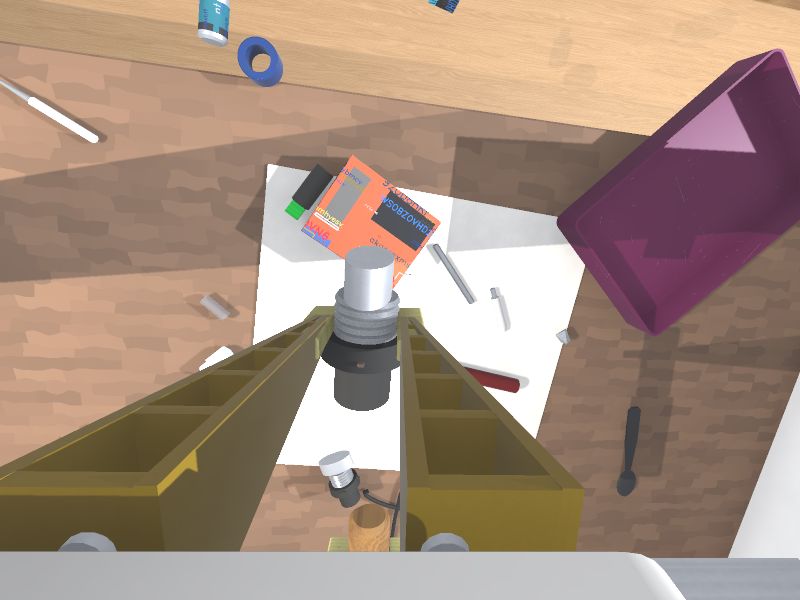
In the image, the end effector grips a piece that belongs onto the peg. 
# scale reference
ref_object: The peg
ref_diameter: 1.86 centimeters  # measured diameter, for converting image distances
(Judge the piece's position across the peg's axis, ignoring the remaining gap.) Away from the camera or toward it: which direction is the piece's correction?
Toward the camera.

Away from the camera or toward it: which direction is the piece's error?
Away from the camera.

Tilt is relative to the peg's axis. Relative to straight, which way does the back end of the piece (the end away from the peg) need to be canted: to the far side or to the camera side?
Far side

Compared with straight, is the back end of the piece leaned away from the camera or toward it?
Toward the camera

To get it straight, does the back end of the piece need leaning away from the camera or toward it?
Away from the camera

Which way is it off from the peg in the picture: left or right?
Left

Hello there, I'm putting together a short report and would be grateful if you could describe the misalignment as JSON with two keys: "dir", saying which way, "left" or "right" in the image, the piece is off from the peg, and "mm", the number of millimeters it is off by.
{"dir": "left", "mm": 4}

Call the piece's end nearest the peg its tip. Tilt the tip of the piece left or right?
Right

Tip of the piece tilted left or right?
Left

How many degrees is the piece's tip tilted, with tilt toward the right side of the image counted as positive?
-3°
